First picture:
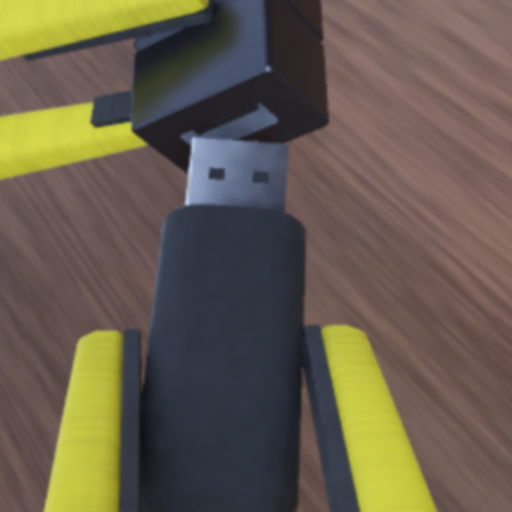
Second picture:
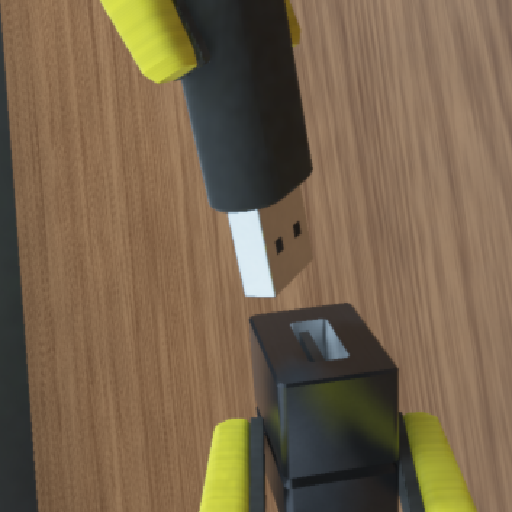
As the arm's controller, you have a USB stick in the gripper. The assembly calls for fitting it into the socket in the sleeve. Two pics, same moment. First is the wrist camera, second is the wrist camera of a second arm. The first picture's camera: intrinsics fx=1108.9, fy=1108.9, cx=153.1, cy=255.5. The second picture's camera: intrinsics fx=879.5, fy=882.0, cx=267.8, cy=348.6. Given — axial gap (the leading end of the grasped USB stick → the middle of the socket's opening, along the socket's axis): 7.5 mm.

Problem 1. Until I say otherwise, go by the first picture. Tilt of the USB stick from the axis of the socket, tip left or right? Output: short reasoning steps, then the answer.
Tip at [240, 151]
30 mm back along its center line: [224, 360]
If it were straight, that would be at [244, 373]
The difference has a component of 19.8 px left
At about 9.09 px/mm, that's 19.8 / 9.09 = 2.2 mm
Its back end leans asin(2.2 / 30) = 4° that way, so its tip points right
=> right

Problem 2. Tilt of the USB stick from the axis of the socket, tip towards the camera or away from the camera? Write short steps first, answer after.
Tip at [240, 151]
30 mm back along its center line: [224, 360]
If it were straight, that would be at [244, 373]
The difference has a component of 11.1 px towards the camera
At about 3.66 px/mm, that's 11.1 / 3.66 = 3.0 mm
Its back end leans asin(3.0 / 30) = 6° that way, so its tip points away from the camera
=> away

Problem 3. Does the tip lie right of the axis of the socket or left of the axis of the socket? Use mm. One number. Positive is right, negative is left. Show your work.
Tip at [240, 151], socket at [229, 128]
Gap along the axis ≈ 7.5 mm
Pushed straight in, it lands at [239, 103]
Its miss has a component of 10.8 px right
Scale that way ≈ 7.7 px/mm
Offset = 10.8 / 7.7 = 1.4 mm
=> +1.4

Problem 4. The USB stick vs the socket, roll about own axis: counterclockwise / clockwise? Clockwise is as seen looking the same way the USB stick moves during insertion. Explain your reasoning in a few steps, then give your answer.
Across its tip, its midline runs from [192, 148] to [288, 155]
Matched to the socket, that would run from [201, 167] to [281, 135]
So it's rolled about 37° clockwise
=> clockwise

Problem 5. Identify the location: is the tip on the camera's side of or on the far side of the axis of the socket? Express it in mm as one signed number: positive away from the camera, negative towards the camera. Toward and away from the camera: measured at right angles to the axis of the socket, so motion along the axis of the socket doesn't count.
-5.4

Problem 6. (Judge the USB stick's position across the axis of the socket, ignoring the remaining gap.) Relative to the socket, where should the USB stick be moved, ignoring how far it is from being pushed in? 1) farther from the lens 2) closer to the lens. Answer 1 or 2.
1
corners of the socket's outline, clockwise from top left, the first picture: [179, 135], [258, 101], [280, 121], [201, 153]
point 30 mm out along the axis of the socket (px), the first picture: [231, 333]
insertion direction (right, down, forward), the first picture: [0.02, -0.87, 0.49]
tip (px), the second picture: [280, 278]
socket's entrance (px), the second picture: [318, 339]
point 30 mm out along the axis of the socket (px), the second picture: [307, 104]
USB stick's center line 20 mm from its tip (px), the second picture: [250, 126]
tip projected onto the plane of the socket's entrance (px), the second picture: [283, 330]
